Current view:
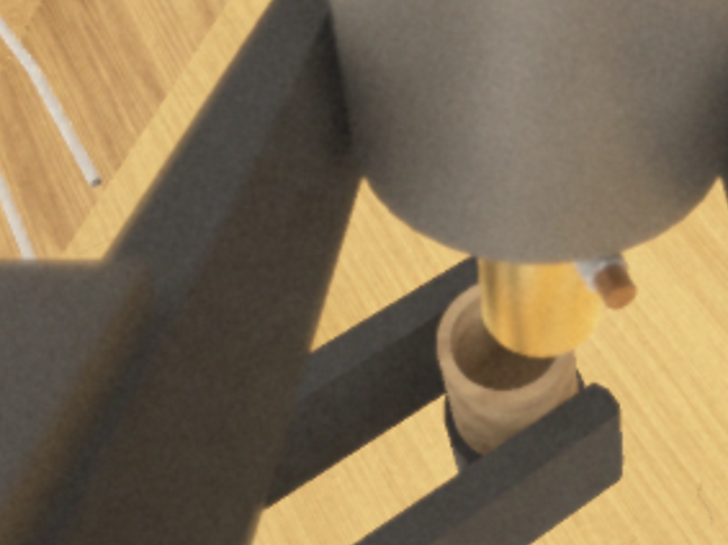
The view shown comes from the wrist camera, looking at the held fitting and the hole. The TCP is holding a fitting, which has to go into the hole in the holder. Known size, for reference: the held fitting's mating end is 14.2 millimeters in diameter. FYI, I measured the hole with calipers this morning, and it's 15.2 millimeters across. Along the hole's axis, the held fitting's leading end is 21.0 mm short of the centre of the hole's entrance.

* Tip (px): [541, 308]
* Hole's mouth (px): [505, 338]
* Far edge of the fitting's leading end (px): [534, 263]
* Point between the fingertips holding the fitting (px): [541, 62]
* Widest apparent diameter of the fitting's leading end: 114 px
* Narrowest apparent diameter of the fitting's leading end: 93 px
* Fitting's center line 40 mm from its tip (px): [541, 50]
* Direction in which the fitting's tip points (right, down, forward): [-0.01, 0.77, 0.64]
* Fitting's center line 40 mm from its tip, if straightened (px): [519, 91]
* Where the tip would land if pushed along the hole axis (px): [549, 387]

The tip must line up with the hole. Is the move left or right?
Left

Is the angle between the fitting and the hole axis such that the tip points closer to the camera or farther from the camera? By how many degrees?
Closer, 7°

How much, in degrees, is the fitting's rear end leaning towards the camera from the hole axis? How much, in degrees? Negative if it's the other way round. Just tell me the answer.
-7

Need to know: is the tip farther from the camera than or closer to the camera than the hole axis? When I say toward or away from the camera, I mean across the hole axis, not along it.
Closer

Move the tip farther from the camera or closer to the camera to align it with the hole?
Farther

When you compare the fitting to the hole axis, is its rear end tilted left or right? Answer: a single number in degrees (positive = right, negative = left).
4

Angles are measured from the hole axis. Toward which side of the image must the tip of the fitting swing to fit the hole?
Right
